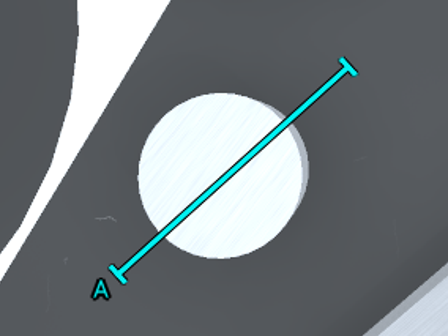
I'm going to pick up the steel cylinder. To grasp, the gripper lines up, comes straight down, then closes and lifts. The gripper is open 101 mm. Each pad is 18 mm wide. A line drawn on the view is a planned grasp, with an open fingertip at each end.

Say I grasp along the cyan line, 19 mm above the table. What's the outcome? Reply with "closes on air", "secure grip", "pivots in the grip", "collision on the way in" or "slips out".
secure grip
